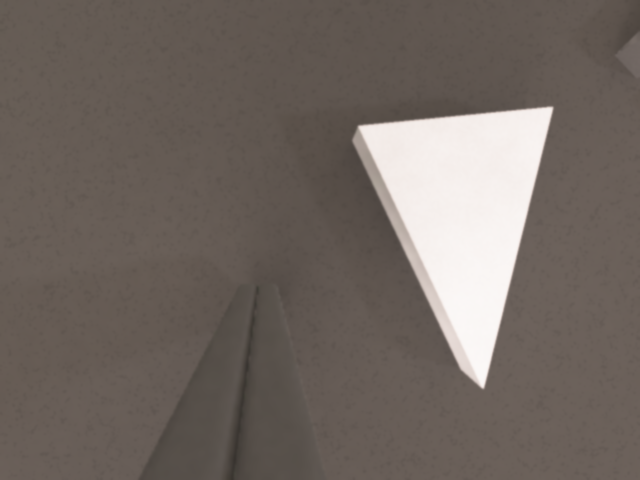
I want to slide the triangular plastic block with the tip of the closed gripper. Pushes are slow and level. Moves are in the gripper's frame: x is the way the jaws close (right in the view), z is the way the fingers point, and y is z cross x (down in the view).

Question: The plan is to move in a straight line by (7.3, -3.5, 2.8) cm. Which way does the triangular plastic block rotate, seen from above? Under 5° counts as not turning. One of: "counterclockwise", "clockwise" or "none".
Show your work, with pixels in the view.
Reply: The push goes from (260, 301) to (509, 143).
In the view, it goes mostly right.
The center of mass is at (454, 209).
The push's line passes above the center of mass.
Pushing right, above the center of mass, turns it clockwise.
Answer: clockwise
